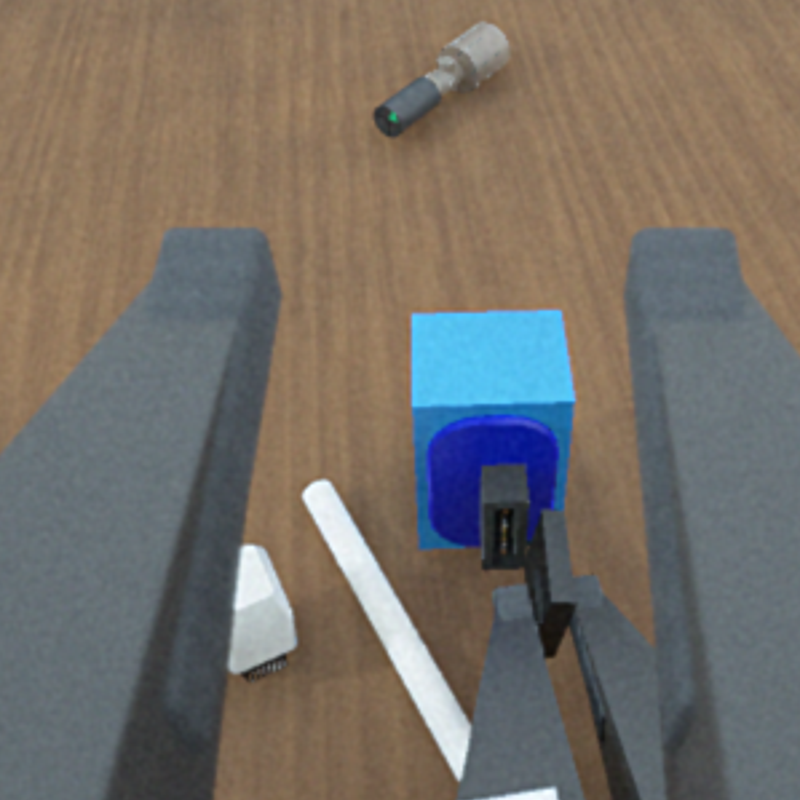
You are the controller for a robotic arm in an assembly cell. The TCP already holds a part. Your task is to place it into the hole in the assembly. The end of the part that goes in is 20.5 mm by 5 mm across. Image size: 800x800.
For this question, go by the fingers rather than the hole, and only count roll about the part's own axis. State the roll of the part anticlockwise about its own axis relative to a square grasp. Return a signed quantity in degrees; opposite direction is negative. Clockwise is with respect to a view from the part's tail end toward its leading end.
-9.3
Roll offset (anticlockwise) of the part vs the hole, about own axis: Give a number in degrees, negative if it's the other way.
-9.0
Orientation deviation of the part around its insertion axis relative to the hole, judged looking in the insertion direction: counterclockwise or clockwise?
clockwise
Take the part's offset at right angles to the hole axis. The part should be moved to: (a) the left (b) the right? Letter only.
a
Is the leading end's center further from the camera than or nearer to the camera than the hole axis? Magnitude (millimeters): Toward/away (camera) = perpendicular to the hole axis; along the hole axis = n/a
Further, 0.7 mm
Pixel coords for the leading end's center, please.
(543, 536)
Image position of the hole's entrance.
(504, 537)
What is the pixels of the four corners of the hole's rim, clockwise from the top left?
(494, 509), (518, 508), (515, 563), (492, 564)
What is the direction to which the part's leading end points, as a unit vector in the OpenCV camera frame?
[-0.06, -0.66, 0.74]
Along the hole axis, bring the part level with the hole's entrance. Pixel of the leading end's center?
(543, 535)
